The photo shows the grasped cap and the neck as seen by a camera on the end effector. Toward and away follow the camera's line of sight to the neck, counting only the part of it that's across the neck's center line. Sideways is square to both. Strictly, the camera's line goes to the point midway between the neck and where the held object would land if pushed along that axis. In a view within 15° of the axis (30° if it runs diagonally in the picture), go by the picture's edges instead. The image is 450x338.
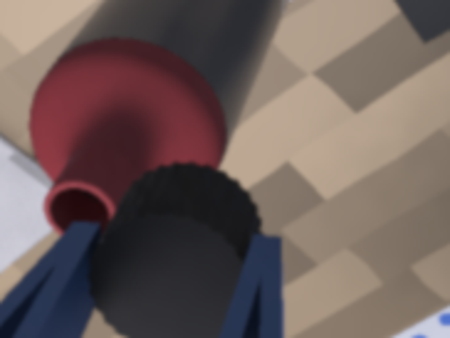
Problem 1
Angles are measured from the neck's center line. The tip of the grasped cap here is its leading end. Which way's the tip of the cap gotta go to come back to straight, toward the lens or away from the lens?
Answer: Toward
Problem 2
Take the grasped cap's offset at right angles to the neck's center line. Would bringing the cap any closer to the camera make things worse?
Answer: Yes
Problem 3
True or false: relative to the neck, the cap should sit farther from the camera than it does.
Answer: True
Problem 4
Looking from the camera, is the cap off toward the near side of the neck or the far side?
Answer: Near side
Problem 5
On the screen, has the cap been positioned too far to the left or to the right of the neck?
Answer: It has been positioned too far to the right.
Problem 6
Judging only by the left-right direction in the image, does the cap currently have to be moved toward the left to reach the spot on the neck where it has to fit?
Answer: Yes
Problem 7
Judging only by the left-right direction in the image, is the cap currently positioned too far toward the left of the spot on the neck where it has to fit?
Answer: No
